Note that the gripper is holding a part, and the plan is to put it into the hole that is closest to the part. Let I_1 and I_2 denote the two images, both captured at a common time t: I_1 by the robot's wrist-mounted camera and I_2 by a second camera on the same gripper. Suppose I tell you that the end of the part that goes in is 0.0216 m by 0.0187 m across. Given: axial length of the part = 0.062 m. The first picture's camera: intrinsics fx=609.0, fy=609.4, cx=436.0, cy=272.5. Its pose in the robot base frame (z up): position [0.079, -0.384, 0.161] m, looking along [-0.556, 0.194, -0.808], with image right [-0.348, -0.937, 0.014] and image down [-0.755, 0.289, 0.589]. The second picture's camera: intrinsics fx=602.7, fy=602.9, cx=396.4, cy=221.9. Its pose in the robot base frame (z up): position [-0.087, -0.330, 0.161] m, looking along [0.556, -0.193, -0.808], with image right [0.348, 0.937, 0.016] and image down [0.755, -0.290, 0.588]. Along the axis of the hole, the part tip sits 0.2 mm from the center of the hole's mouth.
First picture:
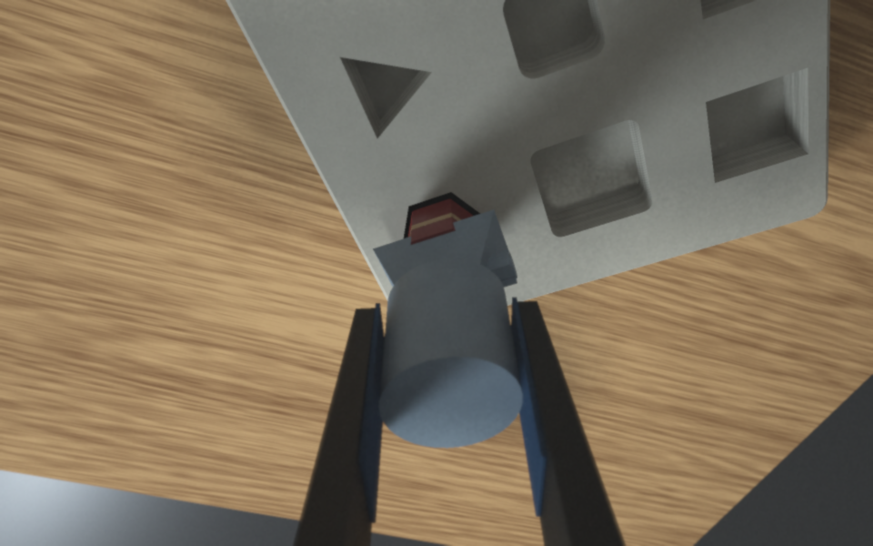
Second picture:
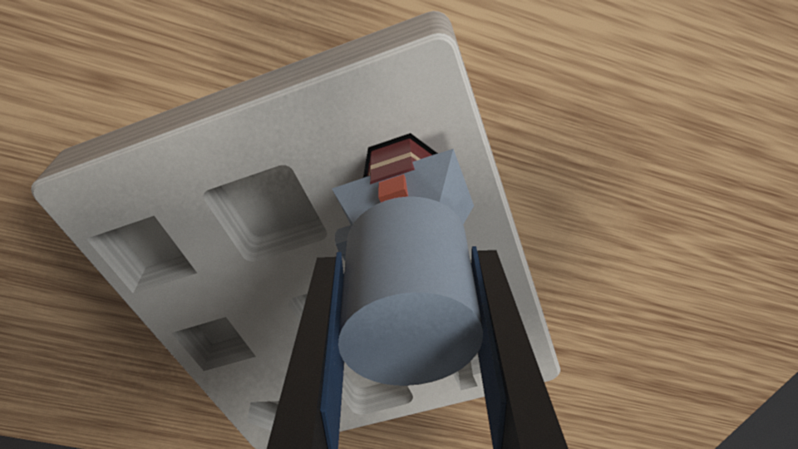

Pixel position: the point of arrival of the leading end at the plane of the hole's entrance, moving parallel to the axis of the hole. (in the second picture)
(402, 171)
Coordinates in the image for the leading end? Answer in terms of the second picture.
(402, 171)
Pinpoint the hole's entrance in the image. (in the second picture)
(402, 171)
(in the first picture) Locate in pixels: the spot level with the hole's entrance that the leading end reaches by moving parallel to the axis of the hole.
(443, 230)
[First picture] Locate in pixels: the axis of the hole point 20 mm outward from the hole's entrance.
(445, 273)
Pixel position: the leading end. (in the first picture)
(443, 231)
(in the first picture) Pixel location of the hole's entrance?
(443, 230)
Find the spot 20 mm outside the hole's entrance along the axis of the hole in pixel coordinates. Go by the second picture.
(404, 213)
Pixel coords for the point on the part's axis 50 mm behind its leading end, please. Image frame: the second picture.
(408, 297)
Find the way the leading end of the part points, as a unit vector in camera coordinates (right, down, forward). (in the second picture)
[-0.02, -0.59, 0.81]
